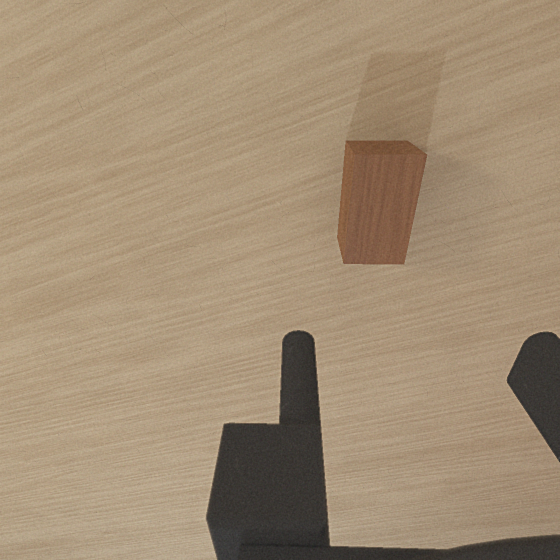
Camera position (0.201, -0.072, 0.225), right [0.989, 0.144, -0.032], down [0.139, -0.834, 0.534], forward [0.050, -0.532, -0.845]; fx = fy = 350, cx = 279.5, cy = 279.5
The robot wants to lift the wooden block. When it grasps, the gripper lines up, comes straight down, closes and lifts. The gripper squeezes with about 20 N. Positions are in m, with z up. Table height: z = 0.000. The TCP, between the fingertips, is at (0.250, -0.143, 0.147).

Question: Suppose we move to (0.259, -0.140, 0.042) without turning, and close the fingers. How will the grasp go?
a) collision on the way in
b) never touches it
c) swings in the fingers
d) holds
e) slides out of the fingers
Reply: b

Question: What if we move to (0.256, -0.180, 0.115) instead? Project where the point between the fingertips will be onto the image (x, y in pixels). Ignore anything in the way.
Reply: (374, 370)
